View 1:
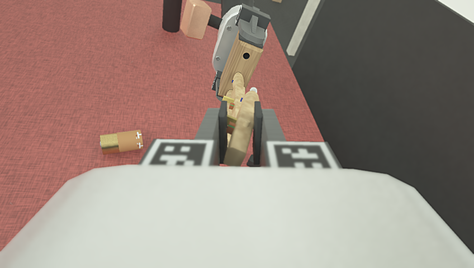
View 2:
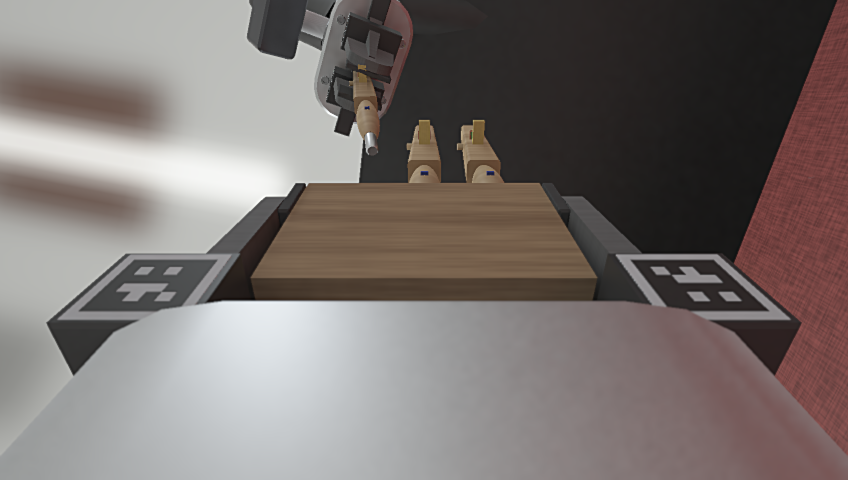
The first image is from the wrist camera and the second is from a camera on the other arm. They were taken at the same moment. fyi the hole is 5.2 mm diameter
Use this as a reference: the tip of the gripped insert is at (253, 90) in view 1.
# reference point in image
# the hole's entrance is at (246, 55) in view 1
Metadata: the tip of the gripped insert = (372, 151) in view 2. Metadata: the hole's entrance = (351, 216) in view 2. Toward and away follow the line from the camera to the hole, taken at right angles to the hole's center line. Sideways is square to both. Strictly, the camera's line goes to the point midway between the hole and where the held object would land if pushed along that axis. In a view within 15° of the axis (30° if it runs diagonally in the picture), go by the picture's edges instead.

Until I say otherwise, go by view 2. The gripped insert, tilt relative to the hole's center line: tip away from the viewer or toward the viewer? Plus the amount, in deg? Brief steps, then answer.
Tip at (372, 151)
50 mm back along its center line: (364, 97)
If it were straight, that would be at (383, 118)
The difference has a component of 13.9 px toward the viewer
At about 2.16 px/mm, that's 13.9 / 2.16 = 6.4 mm
Its back end leans asin(6.4 / 50) = 7° that way, so its tip points away from the viewer
Answer: away, 7°
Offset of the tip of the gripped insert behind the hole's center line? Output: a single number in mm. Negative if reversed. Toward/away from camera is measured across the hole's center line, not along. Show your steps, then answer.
View 2: tip at (372, 151), hole at (351, 216)
View 1: tip at (253, 90), hole at (246, 55)
Let g be the gap along the axis, d the offset away from view 2's camera, and s the offset to the right in view 2
s ≈ -0.1 mm
In view 2 it looks 25.4 mm out along the axis: 0.46 g - 0.89 d = 25.4
In view 1 it looks 3.2 mm across the axis (right is positive): 0.99 d - 0.1 s = 3.2
Solving: g = 61.5 mm, d = 3.2 mm
Answer: 3.2
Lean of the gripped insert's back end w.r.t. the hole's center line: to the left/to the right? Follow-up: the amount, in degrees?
left, 13°
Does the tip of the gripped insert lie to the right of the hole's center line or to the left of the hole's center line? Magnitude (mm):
left, 0.1 mm
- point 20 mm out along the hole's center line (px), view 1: (246, 65)
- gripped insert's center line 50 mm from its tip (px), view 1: (245, 118)
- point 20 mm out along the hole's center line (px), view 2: (361, 185)
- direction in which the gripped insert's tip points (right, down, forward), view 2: [0.16, 0.64, -0.75]
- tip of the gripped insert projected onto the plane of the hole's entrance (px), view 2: (347, 226)
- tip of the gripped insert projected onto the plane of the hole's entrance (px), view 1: (250, 55)
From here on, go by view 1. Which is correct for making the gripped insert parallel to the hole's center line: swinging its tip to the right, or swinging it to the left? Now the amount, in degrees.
left, 6°
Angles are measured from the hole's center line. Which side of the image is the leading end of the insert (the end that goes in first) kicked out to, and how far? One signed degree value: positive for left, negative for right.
-6°
